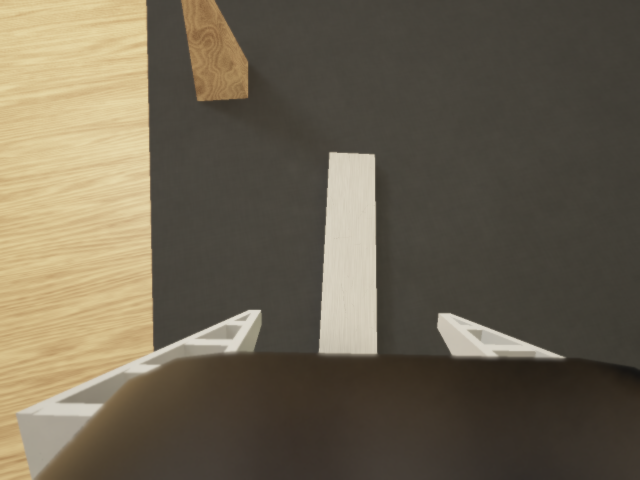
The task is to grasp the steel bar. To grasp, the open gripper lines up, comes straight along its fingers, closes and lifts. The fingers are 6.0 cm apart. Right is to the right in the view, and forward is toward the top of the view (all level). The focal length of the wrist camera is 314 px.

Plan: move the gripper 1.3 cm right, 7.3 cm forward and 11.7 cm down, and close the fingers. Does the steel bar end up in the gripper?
Yes.
